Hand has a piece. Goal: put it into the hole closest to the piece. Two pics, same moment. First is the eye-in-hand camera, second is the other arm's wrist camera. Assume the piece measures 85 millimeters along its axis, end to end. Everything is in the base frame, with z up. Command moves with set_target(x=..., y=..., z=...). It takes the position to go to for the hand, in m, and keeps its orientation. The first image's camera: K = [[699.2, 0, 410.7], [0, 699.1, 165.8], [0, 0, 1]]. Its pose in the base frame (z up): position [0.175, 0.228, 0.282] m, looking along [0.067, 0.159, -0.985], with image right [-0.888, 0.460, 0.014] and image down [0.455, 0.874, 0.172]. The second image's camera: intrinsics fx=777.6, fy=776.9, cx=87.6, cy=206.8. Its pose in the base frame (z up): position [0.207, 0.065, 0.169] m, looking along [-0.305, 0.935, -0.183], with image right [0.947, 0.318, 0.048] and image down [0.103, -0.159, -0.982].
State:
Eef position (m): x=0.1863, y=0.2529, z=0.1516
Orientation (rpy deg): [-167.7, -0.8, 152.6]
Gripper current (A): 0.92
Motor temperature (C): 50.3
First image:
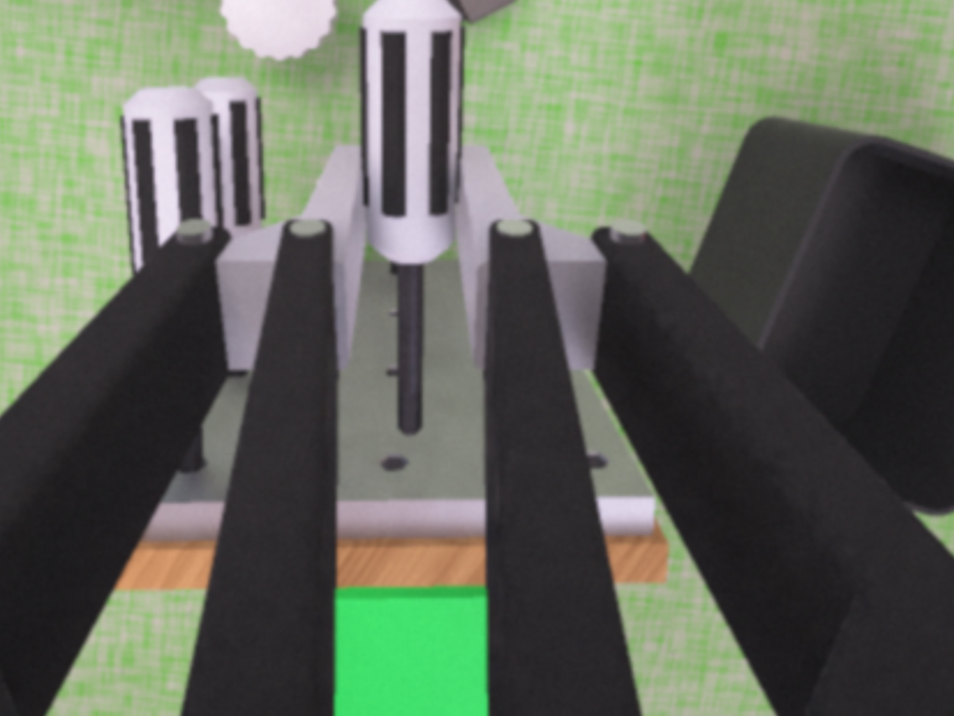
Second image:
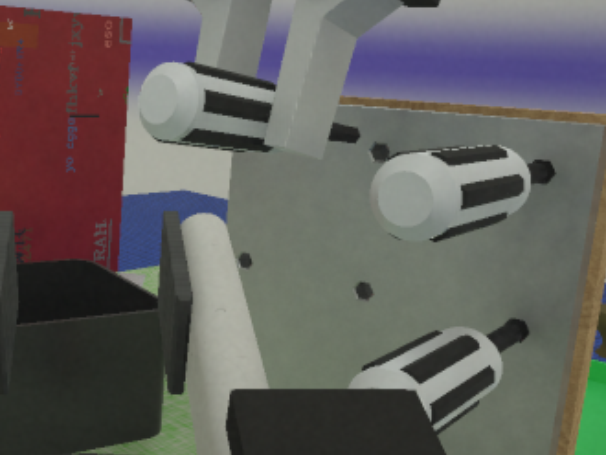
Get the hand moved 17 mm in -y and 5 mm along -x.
set_target(x=0.1813, y=0.2359, z=0.1516)

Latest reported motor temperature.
50.3 C

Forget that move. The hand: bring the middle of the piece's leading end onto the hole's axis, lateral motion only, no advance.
set_target(x=0.1893, y=0.2514, z=0.1467)
